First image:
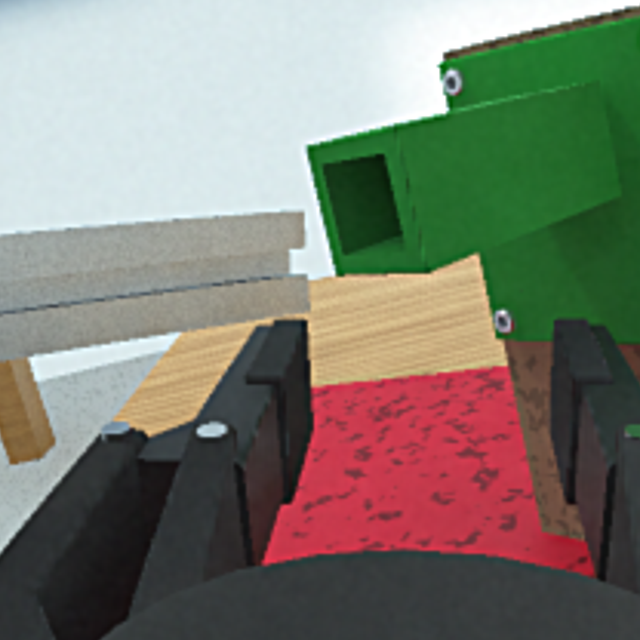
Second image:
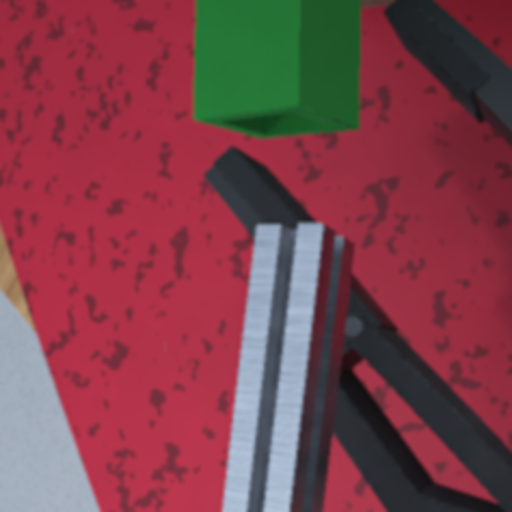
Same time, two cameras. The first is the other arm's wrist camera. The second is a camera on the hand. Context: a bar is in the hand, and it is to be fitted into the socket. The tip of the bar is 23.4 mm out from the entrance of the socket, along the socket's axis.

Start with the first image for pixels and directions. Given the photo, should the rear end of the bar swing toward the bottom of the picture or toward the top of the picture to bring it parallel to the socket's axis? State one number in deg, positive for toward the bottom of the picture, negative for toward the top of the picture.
+11

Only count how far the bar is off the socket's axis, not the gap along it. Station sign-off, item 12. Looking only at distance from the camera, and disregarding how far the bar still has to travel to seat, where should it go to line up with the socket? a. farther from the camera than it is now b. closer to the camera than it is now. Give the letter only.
a

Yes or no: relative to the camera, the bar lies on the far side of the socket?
No

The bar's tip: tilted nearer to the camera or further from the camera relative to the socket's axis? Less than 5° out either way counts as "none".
none
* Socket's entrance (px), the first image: (362, 206)
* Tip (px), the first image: (278, 260)
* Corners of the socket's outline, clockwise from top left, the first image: (321, 164), (384, 153), (407, 252), (343, 256)
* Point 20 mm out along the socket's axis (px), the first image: (270, 236)
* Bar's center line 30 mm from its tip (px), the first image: (98, 281)
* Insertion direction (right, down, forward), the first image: [0.67, -0.32, 0.67]
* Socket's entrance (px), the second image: (278, 124)
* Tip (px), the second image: (306, 234)
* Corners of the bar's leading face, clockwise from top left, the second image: (256, 225), (323, 223), (355, 243), (291, 243)
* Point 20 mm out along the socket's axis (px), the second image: (276, 217)
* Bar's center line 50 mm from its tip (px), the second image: (278, 473)
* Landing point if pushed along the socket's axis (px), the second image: (308, 125)
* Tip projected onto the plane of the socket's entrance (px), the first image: (387, 222)

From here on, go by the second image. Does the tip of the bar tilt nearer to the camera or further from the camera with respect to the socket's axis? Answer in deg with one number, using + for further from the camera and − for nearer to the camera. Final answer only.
+9

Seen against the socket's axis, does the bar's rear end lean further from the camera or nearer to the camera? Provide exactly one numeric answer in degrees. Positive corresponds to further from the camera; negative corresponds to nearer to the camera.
-9
